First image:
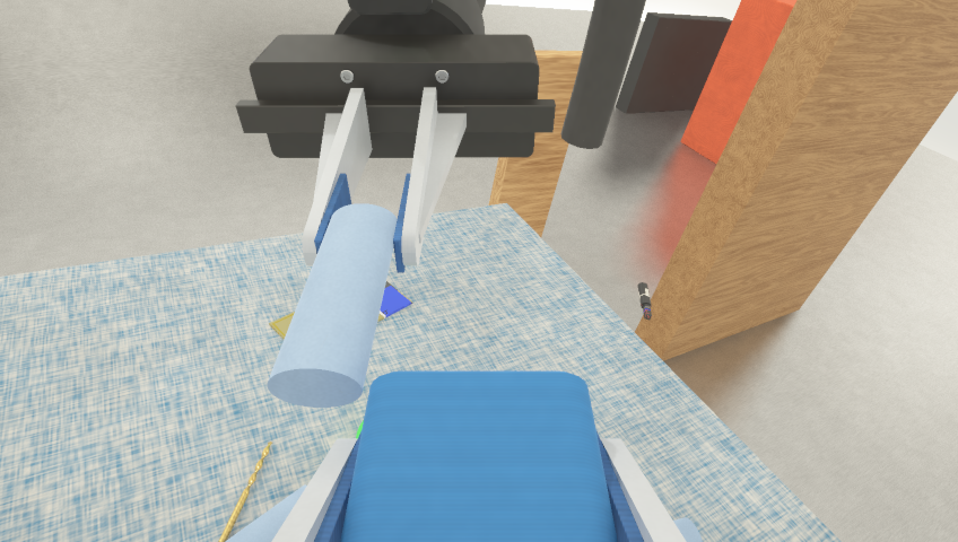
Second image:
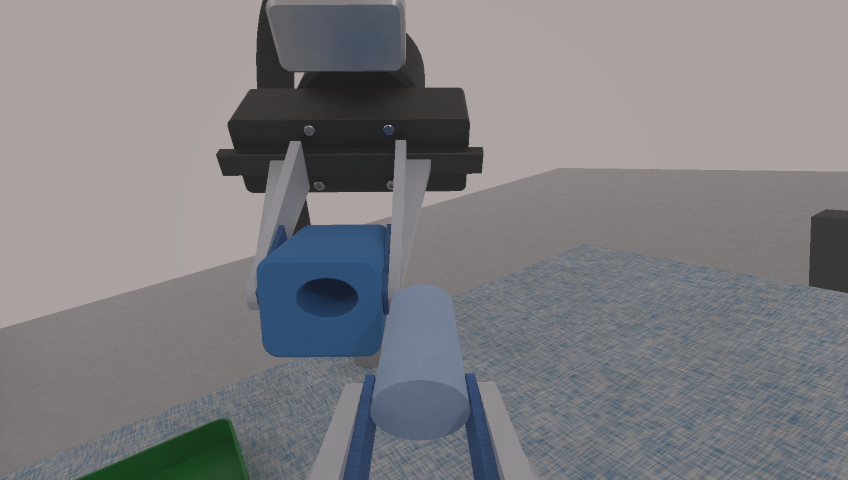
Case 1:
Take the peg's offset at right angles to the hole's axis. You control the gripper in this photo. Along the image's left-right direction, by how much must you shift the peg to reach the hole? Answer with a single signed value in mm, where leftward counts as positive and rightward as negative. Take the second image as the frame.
+26.9 mm
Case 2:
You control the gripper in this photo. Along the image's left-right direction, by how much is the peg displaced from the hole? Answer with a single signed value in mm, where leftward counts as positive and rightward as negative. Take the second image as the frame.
-26.9 mm
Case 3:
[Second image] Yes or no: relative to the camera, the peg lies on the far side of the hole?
No
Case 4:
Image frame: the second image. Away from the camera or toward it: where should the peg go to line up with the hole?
Away from it
